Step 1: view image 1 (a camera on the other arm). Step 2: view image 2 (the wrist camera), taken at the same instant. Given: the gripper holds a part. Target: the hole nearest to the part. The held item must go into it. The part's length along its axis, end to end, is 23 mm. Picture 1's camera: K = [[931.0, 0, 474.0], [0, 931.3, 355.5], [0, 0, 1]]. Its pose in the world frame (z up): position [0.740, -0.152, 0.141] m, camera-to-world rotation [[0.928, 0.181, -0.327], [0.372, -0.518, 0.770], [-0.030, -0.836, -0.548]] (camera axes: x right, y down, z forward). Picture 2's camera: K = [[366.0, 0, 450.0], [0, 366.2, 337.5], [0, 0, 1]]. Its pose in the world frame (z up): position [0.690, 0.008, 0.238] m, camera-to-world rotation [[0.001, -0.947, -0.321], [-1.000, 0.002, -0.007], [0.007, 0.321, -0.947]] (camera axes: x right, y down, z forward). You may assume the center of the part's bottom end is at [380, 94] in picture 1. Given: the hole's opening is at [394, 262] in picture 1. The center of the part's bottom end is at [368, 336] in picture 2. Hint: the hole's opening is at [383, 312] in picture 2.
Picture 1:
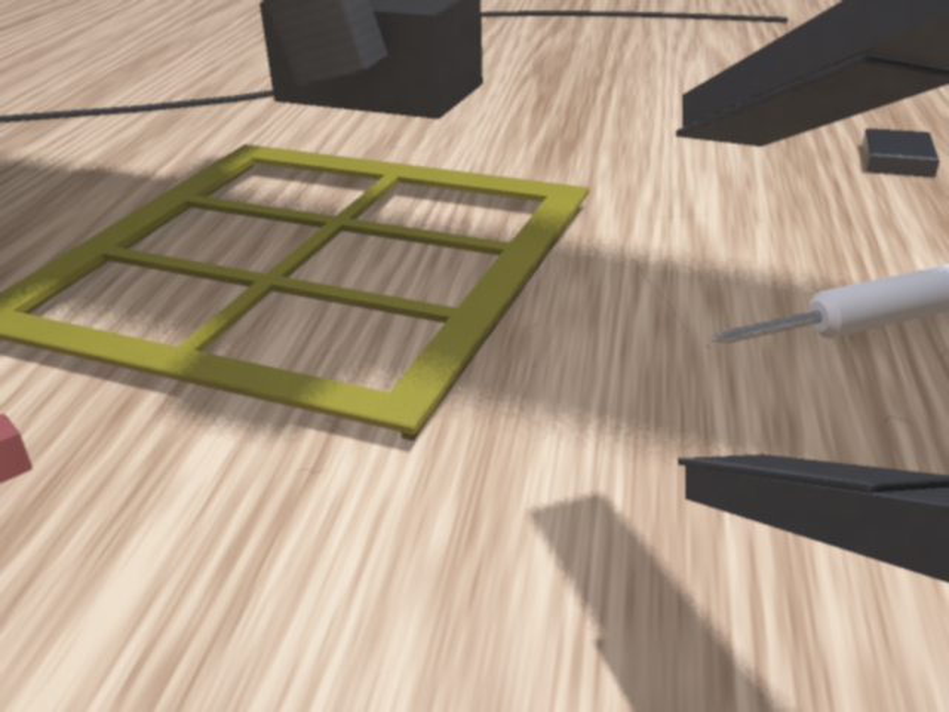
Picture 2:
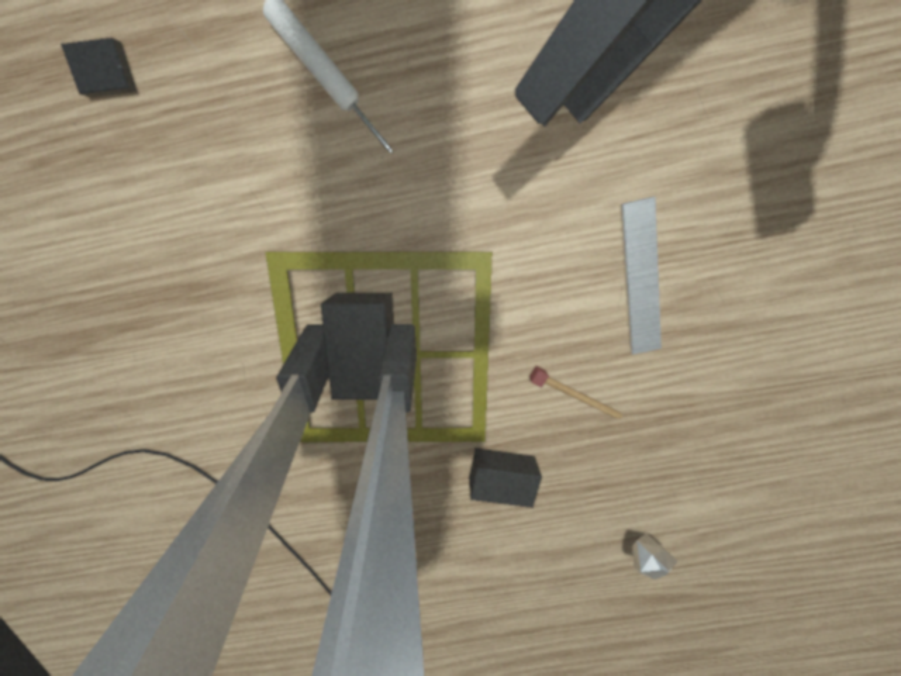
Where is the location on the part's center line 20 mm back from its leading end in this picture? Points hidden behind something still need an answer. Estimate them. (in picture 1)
[372, 8]
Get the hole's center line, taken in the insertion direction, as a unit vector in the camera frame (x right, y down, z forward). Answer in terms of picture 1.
[0.03, 0.84, 0.55]
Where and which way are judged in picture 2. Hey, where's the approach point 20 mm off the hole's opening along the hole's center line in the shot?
[377, 321]
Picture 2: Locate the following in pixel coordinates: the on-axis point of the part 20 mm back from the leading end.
[358, 351]
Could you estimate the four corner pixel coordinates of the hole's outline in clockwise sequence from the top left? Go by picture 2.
[352, 269], [410, 269], [412, 351], [359, 352]
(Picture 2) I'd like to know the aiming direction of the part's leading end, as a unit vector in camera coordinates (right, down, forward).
[-0.01, -0.32, 0.95]
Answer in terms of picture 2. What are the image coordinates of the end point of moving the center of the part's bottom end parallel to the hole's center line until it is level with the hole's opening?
[383, 312]
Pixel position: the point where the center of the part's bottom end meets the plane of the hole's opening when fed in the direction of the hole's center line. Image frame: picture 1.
[394, 262]
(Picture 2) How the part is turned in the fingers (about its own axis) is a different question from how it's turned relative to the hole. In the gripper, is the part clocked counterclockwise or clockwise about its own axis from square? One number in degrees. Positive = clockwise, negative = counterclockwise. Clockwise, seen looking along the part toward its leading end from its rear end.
0
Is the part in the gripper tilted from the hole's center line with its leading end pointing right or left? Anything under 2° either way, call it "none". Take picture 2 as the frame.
none
